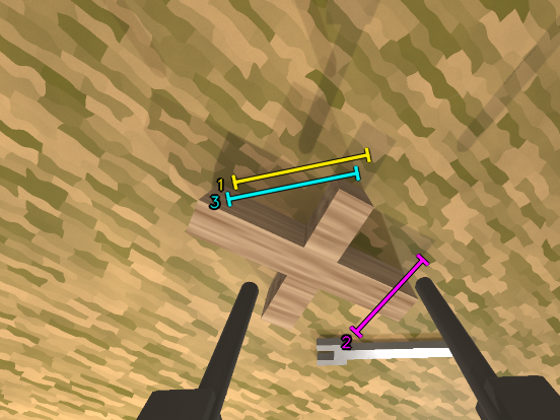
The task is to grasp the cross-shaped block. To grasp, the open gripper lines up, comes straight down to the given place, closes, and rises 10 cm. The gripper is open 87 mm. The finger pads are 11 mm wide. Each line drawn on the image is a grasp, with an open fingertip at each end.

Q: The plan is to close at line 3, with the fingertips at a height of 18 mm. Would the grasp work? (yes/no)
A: no
